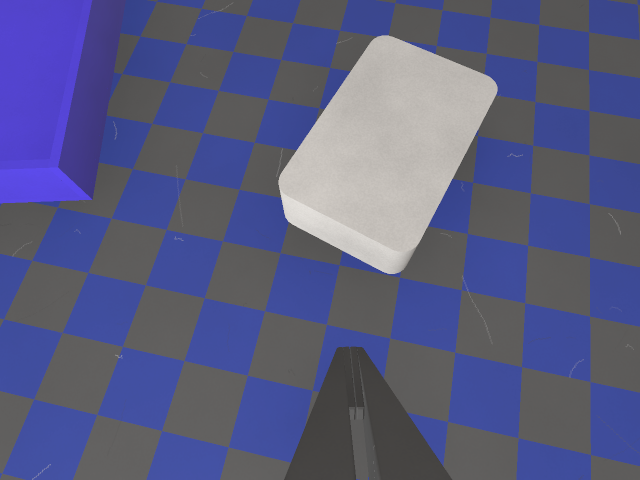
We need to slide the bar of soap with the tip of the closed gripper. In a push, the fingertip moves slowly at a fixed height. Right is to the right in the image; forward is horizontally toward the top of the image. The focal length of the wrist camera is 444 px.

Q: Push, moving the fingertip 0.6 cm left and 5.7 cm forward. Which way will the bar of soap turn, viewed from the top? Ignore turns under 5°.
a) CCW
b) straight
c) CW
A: c

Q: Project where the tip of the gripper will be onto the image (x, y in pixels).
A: (332, 214)

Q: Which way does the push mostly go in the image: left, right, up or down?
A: up

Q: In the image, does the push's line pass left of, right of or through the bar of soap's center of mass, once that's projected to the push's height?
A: Left of it
